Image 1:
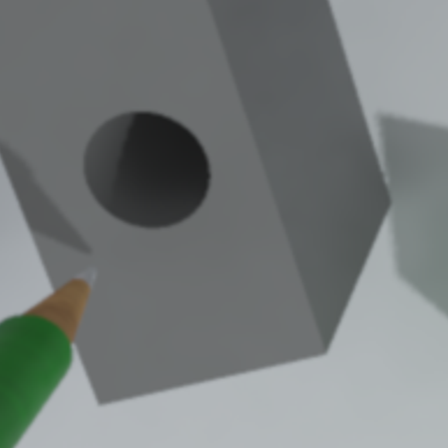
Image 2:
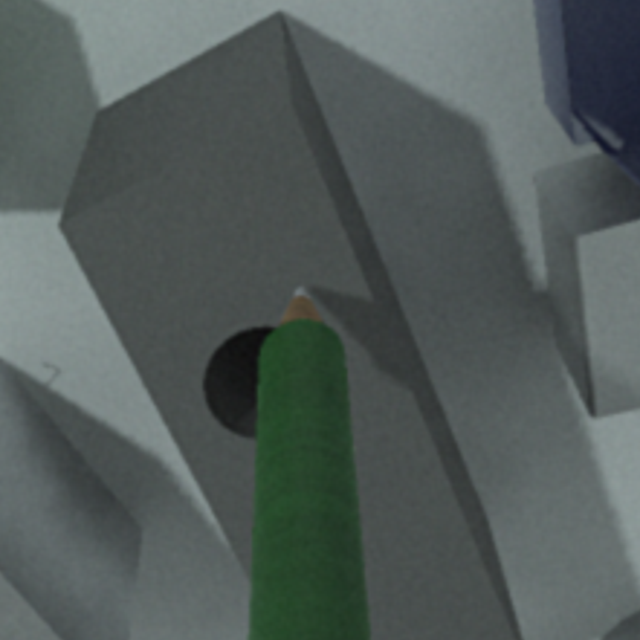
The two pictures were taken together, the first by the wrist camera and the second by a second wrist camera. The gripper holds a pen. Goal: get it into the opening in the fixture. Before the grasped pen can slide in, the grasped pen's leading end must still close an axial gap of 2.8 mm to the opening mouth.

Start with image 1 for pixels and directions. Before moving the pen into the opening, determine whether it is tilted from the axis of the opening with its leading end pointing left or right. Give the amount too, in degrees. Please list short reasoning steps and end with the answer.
Leading end at (93, 270)
20 mm back along its center line: (30, 350)
If it were straight, that would be at (26, 347)
The difference has a component of 4.4 px right
At about 9.92 px/mm, that's 4.4 / 9.92 = 0.4 mm
Its tail end leans asin(0.4 / 20) = 1° that way, so its leading end points left
Answer: left, 1°

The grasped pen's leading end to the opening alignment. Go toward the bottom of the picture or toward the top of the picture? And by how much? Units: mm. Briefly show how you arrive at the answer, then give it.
Leading end at (93, 270), opening at (147, 170)
Gap along the axis ≈ 2.8 mm
Pushed straight in, it lands at (101, 260)
Its miss has a component of 89.7 px toward the bottom of the picture
Scale that way ≈ 8.08 px/mm
Offset = 89.7 / 8.08 = 11.1 mm
Answer: up, 11.1 mm
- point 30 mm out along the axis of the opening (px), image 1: (50, 275)
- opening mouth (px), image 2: (263, 384)
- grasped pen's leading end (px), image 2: (300, 291)
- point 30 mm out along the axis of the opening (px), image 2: (266, 504)
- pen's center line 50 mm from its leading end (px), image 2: (305, 498)
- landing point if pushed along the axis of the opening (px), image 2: (299, 282)

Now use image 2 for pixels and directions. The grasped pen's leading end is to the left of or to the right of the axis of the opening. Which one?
right

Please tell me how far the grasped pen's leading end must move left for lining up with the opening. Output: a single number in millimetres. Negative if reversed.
4.9
